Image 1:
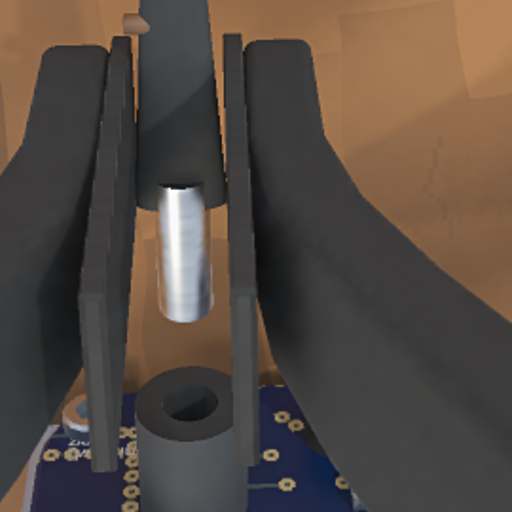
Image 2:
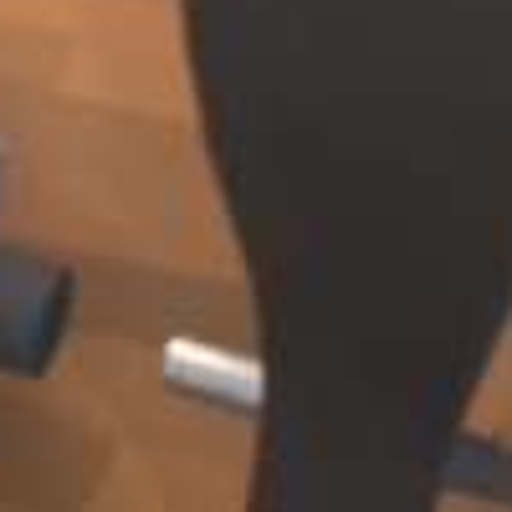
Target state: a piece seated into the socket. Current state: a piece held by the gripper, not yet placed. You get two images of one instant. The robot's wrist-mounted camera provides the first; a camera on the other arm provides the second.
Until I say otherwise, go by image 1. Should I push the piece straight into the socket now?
Yes. It's lined up and straight, so slide it straight in.
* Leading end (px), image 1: [186, 306]
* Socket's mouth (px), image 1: [190, 402]
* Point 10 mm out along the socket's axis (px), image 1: [186, 320]
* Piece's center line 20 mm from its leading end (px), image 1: [178, 125]
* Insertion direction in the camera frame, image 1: [0.01, 0.91, 0.40]
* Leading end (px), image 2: [170, 362]
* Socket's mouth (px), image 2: [53, 323]
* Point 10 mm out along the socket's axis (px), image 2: [151, 356]
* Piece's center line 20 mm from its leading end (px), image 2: [380, 433]
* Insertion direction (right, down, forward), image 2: [-0.91, -0.26, 0.31]
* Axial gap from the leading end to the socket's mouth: 11.8 mm
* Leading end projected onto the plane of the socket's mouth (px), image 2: [53, 323]
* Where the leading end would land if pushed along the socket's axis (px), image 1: [190, 403]
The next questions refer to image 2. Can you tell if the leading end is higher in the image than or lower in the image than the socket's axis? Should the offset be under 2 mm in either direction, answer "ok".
ok
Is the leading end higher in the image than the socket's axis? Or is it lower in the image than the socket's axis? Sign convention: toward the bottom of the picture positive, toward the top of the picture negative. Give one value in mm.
-0.1
